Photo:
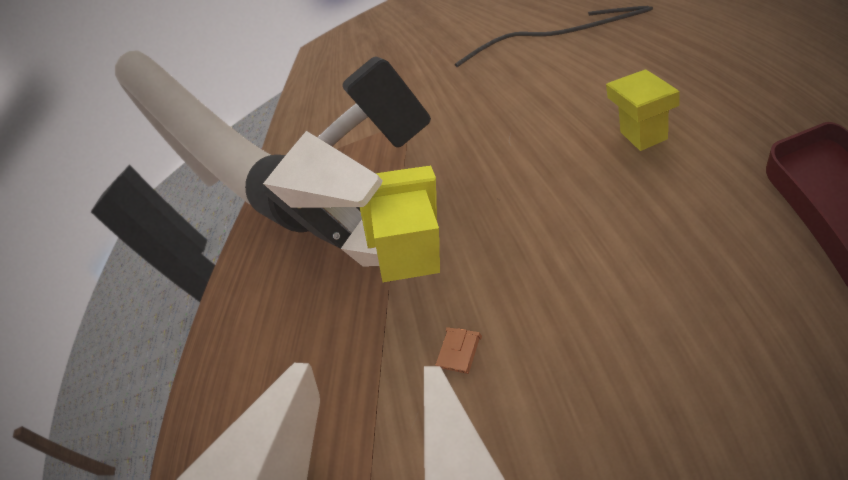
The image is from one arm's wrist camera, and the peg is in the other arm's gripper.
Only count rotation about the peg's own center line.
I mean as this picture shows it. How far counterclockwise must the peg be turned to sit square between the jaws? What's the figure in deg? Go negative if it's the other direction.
30.5
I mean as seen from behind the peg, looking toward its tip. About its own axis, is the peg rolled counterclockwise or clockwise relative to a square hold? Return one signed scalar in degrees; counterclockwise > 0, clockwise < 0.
30.5
